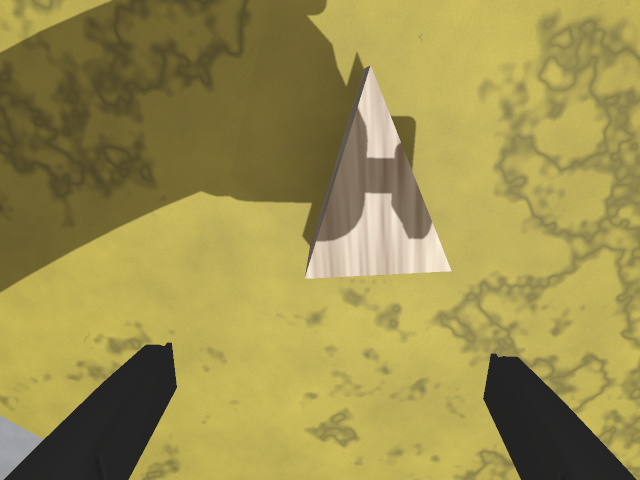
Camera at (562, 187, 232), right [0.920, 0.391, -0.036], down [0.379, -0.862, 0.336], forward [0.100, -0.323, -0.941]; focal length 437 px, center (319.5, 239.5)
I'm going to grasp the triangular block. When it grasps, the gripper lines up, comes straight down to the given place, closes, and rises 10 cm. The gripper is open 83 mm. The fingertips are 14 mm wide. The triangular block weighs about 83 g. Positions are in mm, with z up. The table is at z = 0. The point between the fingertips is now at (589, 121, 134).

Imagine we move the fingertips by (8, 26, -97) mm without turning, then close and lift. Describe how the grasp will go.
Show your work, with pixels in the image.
Open fingertips: (281, 199) and (463, 204)
Their height above the table: 38 mm
Way in: clear.
The fingers overlap it by 6 mm from their tips.
Width at the pads: 47 mm
Once gripped, the pads press on it about 20° from head-on.
Weight: about 83 g
Center of mass: (371, 200), 3 mm horizontally from the middle of where it's gripped
The pads can hold that.
Answer: It's held firmly, and lifts cleanly.

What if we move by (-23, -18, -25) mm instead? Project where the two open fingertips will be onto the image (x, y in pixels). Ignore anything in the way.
(120, 338) and (371, 346)

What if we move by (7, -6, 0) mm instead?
(191, 389) and (496, 400)

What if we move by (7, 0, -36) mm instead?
(231, 310) and (471, 317)

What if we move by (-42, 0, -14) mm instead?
(53, 286) and (341, 294)

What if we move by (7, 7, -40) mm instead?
(239, 287) and (477, 294)

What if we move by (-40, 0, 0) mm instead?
(29, 311) and (349, 321)

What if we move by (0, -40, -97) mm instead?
(219, 309) and (383, 314)

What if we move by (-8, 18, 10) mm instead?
(148, 321) and (511, 332)
